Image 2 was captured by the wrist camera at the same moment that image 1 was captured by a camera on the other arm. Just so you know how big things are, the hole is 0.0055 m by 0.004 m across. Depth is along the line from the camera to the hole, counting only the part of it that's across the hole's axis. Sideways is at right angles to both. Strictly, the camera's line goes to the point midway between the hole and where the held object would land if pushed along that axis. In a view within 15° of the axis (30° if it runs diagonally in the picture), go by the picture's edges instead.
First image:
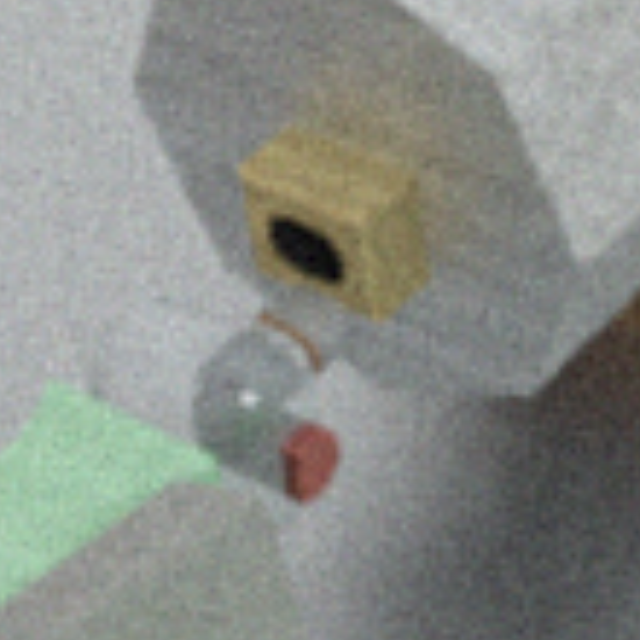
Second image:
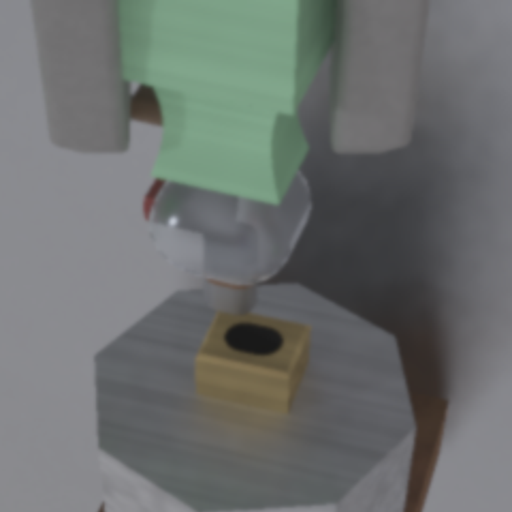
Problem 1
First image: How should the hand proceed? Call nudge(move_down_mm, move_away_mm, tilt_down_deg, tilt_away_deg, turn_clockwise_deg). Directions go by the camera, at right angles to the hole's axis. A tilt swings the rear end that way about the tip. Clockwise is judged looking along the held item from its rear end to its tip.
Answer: nudge(-3.1, 0.5, 0, 0, -2)
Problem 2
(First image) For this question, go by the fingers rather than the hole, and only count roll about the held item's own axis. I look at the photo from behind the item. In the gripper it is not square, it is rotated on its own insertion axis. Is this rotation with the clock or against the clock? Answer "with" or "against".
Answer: with
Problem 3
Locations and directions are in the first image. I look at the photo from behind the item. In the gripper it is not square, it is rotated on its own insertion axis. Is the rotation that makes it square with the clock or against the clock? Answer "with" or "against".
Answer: against
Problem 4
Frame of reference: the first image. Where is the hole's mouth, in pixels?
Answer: (306, 249)
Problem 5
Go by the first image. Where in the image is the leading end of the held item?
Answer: (322, 314)
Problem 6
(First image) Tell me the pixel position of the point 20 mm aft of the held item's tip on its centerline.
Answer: (78, 532)
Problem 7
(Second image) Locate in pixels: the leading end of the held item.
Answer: (230, 301)
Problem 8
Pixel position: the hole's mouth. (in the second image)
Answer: (253, 339)
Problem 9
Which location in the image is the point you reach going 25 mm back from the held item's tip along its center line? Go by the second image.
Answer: (230, 50)
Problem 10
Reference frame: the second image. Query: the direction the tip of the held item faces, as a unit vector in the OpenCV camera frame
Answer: [0.00, 0.61, 0.79]
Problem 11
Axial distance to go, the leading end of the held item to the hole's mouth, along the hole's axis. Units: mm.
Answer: 2.4 mm
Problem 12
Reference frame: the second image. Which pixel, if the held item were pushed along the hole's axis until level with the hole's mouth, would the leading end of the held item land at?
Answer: (230, 321)
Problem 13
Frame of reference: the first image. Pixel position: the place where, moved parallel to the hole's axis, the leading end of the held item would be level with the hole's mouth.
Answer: (349, 289)
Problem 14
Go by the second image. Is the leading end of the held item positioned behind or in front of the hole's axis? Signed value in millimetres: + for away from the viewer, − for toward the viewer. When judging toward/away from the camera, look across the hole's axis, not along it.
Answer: 2.3
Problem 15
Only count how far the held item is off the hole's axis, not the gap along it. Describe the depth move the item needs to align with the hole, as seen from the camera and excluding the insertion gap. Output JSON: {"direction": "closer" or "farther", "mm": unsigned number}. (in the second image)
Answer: {"direction": "closer", "mm": 2.3}
